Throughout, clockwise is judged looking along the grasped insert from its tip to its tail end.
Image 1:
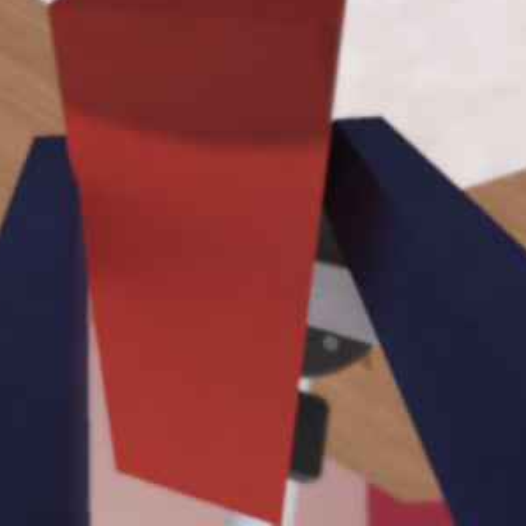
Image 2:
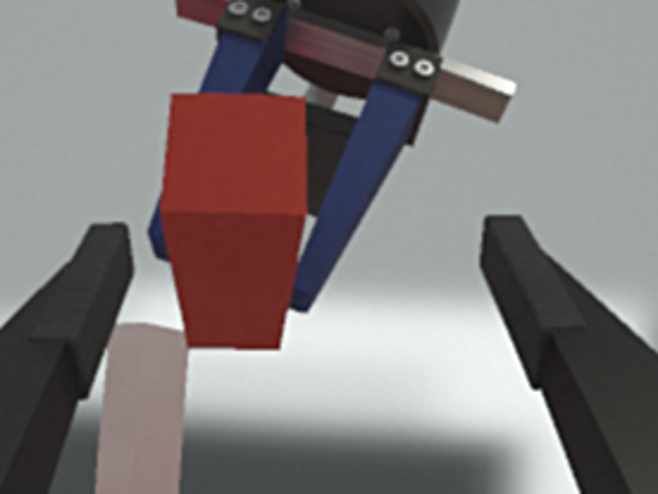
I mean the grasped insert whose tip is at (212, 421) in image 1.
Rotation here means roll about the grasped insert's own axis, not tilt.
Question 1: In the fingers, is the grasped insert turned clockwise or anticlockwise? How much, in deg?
21.8° anticlockwise
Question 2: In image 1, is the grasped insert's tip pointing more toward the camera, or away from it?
Away
